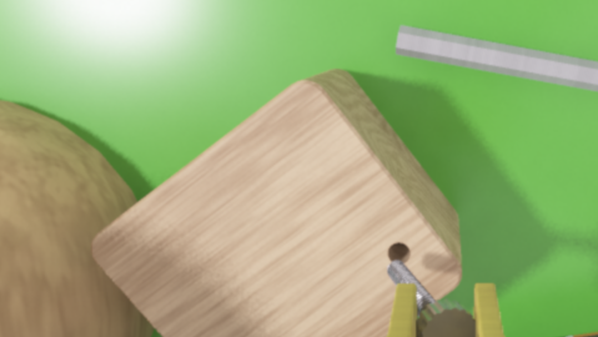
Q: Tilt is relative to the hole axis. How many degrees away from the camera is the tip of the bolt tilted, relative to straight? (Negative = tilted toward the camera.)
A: 5°
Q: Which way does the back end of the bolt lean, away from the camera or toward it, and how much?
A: Toward the camera, 5 degrees.
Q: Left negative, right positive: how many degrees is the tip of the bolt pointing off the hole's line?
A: -20°
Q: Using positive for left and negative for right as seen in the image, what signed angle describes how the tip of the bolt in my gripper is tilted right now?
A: 20°
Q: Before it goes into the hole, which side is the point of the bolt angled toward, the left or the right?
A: It's angled toward the left.
